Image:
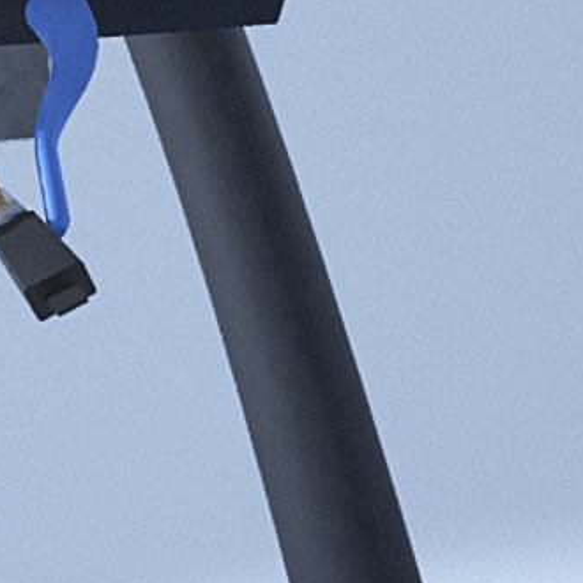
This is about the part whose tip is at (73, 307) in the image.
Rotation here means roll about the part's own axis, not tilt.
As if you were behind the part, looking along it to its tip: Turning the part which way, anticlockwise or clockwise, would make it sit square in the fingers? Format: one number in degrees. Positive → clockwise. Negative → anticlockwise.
-22
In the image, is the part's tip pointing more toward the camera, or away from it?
Toward
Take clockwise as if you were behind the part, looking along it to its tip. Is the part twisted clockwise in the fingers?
Yes
